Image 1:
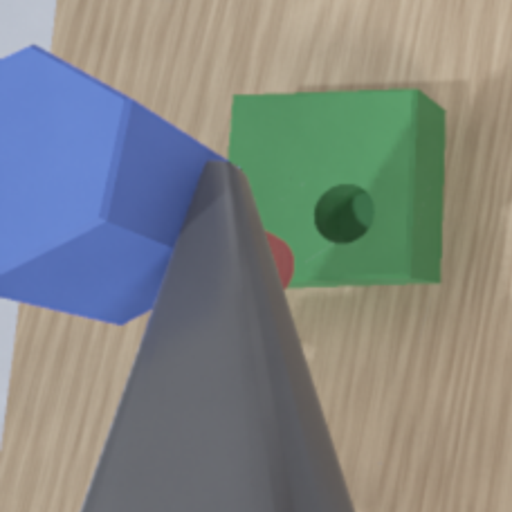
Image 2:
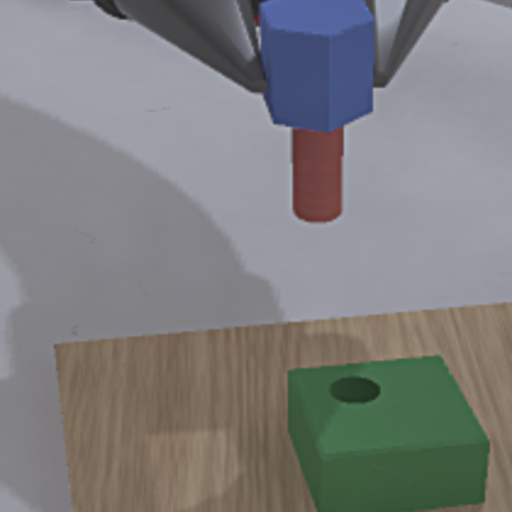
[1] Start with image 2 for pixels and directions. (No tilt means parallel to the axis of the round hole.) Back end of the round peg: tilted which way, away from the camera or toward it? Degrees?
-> Toward the camera, 8°

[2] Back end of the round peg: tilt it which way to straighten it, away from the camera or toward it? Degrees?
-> Away from the camera, 8°

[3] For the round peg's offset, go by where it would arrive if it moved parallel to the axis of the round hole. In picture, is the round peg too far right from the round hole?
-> No

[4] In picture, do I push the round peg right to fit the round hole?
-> Yes

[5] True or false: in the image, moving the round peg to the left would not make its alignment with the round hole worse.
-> False

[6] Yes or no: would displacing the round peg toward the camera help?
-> Yes

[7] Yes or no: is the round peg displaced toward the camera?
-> No

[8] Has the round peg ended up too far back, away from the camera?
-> Yes
